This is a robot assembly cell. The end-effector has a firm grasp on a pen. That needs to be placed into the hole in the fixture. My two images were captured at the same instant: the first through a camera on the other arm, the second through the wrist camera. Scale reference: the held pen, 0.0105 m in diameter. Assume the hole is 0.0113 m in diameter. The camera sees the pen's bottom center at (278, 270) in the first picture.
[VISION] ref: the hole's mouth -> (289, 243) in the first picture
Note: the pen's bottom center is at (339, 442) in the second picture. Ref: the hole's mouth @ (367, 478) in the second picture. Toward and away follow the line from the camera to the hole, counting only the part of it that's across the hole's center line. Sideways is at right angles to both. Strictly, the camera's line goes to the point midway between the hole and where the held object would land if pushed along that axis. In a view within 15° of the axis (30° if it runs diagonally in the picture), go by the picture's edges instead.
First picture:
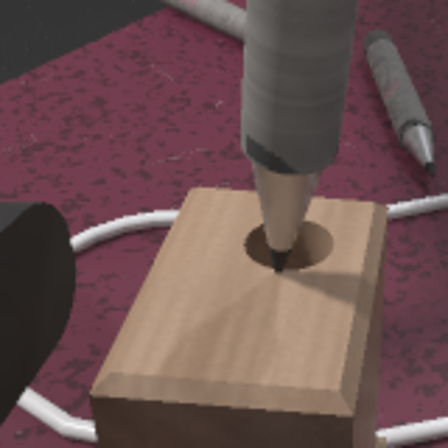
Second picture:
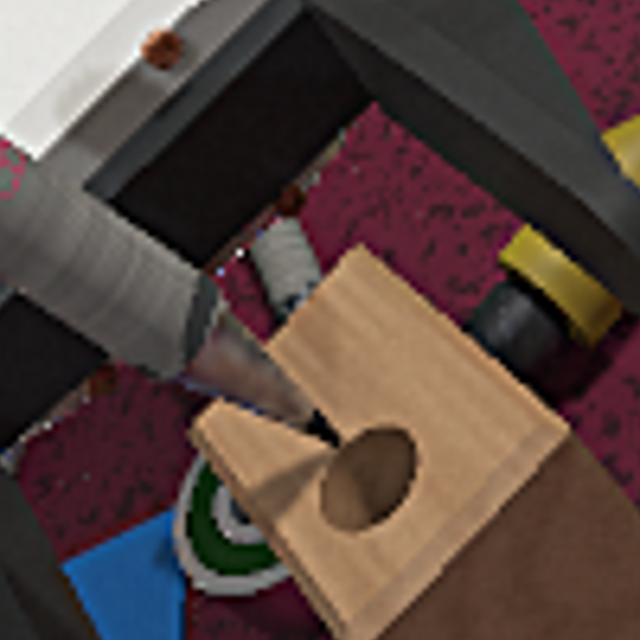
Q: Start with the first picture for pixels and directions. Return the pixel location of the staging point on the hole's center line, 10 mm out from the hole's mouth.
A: (288, 177)
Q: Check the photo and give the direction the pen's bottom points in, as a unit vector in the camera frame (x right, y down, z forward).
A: [-0.20, 0.71, 0.68]
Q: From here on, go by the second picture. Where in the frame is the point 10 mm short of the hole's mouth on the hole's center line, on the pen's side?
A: (308, 423)
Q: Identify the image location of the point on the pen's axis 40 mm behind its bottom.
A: (13, 215)
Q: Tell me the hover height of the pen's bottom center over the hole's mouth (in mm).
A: 0.3 mm
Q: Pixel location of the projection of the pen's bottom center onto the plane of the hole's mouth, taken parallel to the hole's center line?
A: (341, 444)
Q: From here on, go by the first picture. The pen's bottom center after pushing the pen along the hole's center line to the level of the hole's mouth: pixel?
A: (278, 272)
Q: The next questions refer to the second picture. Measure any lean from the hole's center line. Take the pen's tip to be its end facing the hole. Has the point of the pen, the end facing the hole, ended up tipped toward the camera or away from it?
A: Toward the camera
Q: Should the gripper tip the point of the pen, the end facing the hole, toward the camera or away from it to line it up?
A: Away from it
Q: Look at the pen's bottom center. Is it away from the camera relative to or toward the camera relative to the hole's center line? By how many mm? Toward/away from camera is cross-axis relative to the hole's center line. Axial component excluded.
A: Away, 6.0 mm
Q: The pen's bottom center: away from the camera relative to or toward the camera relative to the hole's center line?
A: Away
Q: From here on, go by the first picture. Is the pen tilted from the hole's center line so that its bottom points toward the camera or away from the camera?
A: Away
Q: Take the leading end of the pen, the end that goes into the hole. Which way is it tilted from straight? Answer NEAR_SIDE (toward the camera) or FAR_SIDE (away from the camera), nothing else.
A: FAR_SIDE
